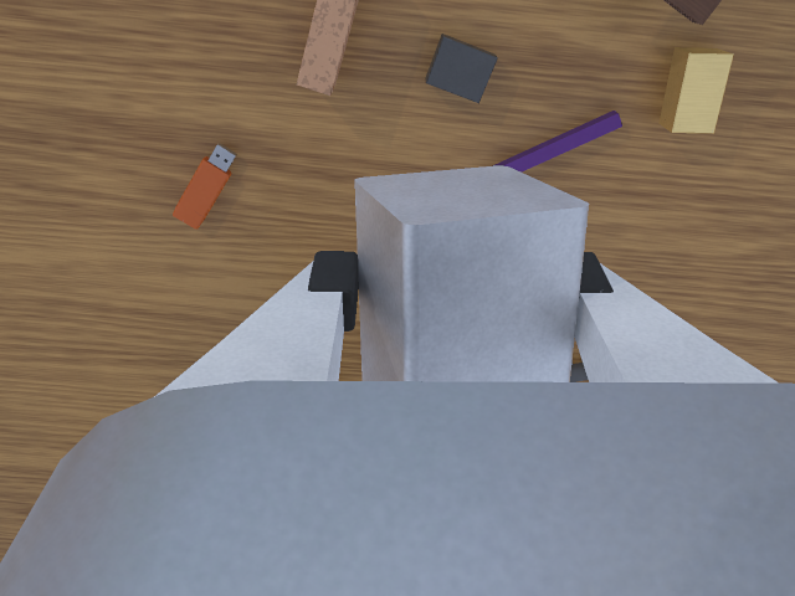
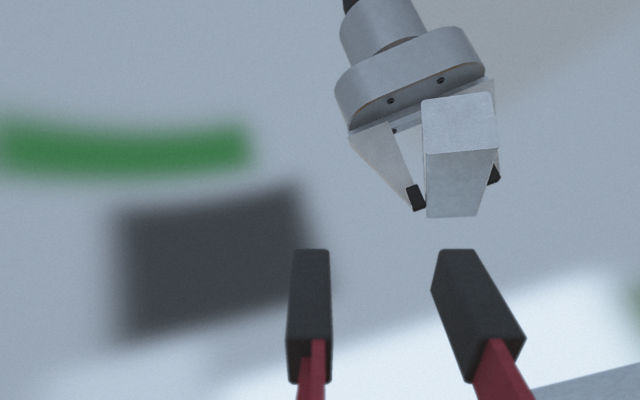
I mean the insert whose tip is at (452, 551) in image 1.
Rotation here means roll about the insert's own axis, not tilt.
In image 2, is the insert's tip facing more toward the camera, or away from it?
toward
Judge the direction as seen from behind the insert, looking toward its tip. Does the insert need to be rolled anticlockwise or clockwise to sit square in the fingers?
clockwise
